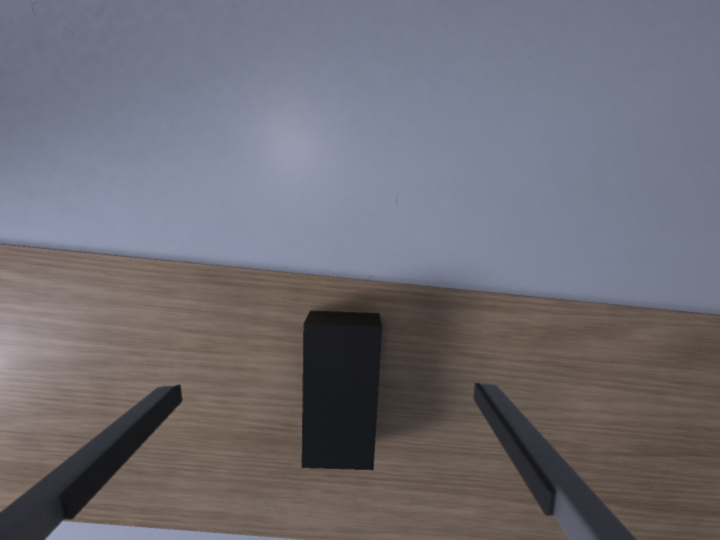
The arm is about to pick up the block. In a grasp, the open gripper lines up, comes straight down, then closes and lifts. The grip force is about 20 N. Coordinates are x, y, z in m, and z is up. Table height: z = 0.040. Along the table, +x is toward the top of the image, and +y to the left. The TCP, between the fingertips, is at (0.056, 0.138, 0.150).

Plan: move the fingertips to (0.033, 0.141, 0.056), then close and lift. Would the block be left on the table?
No.

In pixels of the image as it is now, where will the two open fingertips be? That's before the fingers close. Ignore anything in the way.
(261, 341) and (412, 340)

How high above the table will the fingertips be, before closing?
0.016 m

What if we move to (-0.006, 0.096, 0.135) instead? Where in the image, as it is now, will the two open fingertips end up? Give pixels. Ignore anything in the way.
(318, 507) and (550, 505)

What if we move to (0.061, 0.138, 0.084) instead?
(249, 313) and (429, 312)
